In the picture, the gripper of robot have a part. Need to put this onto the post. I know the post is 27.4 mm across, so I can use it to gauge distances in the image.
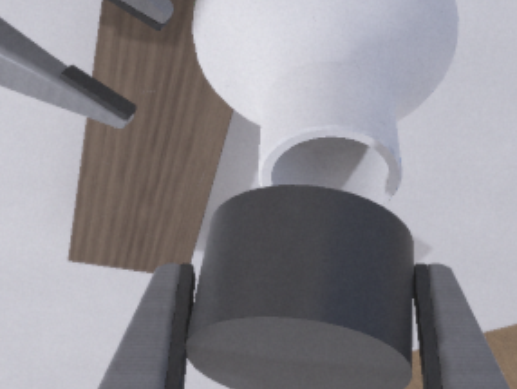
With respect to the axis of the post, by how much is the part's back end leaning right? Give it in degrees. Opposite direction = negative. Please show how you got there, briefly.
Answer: Leading end at [311, 238]
10 mm back along its center line: [304, 298]
If it were straight, that would be at [311, 293]
The difference has a component of 7.1 px left
At about 6.61 px/mm, that's 7.1 / 6.61 = 1.1 mm
Its back end leans asin(1.1 / 10) = 6° that way, so its leading end points right
Answer: -6
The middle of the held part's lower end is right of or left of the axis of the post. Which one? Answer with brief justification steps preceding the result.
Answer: Leading end at [311, 238], post at [330, 178]
Gap along the axis ≈ 21.9 mm
Pushed straight on, it lands at [310, 137]
Its miss has a component of 19.1 px left
Scale that way ≈ 5.39 px/mm
Offset = 19.1 / 5.39 = 3.5 mm
Answer: Left
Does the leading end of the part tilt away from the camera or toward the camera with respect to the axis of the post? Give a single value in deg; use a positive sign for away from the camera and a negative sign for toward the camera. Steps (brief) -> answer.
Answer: If it were straight, the part would be seen about 53° from end-on
It's seen about 62° from end-on
Its back end leans 62 - 53 = 9° away from the camera, so its leading end points toward the camera
Answer: -9
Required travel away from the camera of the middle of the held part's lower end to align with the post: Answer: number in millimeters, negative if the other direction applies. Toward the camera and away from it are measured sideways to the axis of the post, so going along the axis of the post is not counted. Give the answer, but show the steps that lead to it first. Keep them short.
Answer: Leading end at [311, 238], post at [330, 178]
Gap along the axis ≈ 21.9 mm
Pushed straight on, it lands at [310, 137]
Its miss has a component of 40.8 px toward the camera
Scale that way ≈ 3.68 px/mm
Offset = 40.8 / 3.68 = 11.1 mm
Answer: 11.1
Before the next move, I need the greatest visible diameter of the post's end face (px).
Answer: 138 px
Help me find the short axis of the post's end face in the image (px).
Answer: 93 px
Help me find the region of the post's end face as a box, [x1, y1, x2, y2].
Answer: [261, 129, 399, 222]
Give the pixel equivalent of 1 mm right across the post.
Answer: 5.3
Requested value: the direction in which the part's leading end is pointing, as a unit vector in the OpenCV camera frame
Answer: [0.10, -0.72, 0.69]
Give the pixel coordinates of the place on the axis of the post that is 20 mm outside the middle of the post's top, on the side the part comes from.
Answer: [333, 269]
